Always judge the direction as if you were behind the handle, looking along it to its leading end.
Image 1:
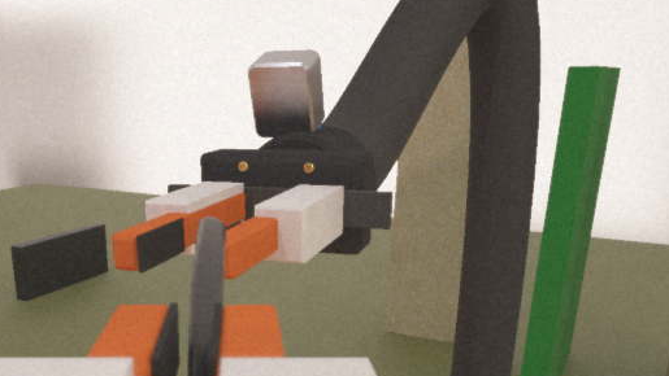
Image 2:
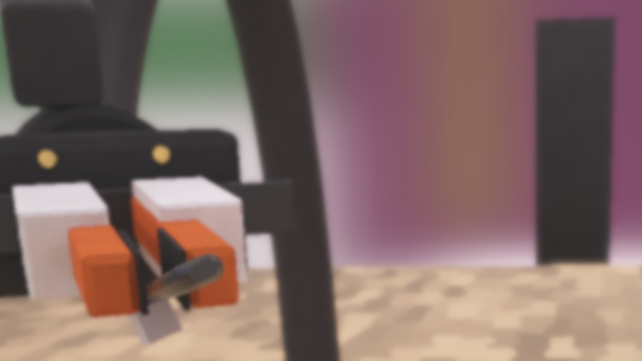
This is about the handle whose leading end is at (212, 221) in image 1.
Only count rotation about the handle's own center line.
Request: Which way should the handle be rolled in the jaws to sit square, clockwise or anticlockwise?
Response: anticlockwise

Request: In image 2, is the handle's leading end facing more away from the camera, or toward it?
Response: toward
